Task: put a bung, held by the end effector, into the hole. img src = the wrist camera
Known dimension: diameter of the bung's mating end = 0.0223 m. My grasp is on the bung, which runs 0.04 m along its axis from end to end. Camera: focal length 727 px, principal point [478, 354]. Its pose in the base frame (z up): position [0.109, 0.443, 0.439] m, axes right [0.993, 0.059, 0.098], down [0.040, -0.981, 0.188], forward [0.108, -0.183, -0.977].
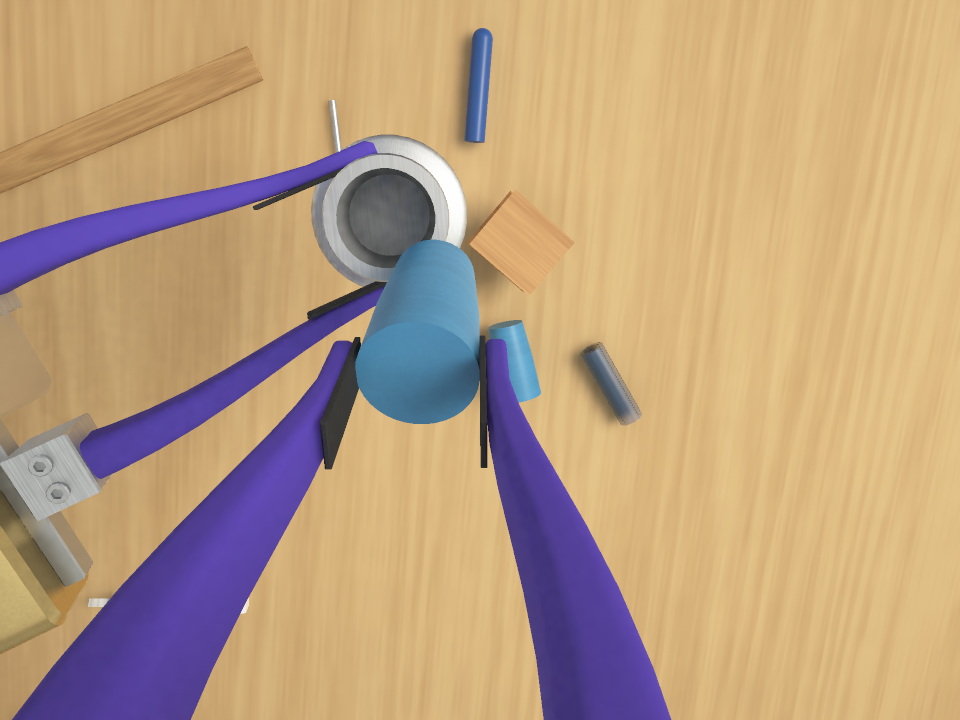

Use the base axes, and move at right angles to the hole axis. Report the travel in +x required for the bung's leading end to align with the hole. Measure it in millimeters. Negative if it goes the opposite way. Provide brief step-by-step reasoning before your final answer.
Move right ≈ -11.2 mm, along [1.00, 0.06, 0.00]
Move down in the image ≈ -13.1 mm, along [0.06, -1.00, -0.02]
x: -11.2 × 1.0 + -13.1 × 0.06 = -12.0 mm
Final answer: -12.0
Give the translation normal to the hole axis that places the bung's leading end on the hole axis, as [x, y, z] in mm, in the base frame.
[-11.9, 12.4, 0.3]
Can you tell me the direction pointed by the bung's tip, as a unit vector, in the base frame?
[0.10, 0.39, -0.91]
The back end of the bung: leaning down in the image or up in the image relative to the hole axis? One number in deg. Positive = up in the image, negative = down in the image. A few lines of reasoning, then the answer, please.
Tip at [435, 275]
30 mm back along its center line: [422, 345]
If it were straight, that would be at [441, 291]
The difference has a component of 55.5 px down in the image
At about 5.01 px/mm, that's 55.5 / 5.01 = 11.1 mm
Its back end leans asin(11.1 / 30) = 22° that way, so its tip points up in the image
Final answer: -22
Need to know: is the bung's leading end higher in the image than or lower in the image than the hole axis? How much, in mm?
Lower, 13.1 mm
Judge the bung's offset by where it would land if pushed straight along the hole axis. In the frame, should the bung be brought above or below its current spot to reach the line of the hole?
Above
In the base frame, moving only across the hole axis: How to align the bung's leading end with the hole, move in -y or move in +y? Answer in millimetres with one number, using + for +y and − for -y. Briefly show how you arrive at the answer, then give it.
Move right ≈ -11.2 mm, along [1.00, 0.06, 0.00]
Move down in the image ≈ -13.1 mm, along [0.06, -1.00, -0.02]
y: -11.2 × 0.06 + -13.1 × -1.0 = 12.4 mm
Final answer: +12.4
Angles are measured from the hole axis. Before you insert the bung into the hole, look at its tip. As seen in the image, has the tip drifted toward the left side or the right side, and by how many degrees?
The right side, 7 degrees
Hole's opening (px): [386, 218]
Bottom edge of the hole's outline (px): [387, 268]
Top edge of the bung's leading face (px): [433, 239]
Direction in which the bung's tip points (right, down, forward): [0.03, -0.55, 0.83]
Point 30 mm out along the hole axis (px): [382, 222]
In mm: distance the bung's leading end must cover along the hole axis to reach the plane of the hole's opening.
Unclear when looking along the axis: probably 0 to 9 mm. A look from the side would help.
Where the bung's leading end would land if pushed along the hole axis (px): [434, 274]
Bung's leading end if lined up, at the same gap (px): [385, 219]
